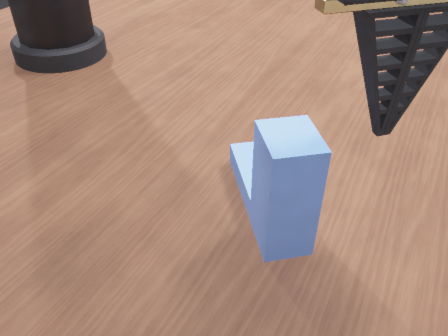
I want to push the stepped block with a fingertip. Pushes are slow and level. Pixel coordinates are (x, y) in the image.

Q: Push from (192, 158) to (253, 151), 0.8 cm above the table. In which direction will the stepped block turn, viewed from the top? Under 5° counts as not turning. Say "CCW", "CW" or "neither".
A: CW
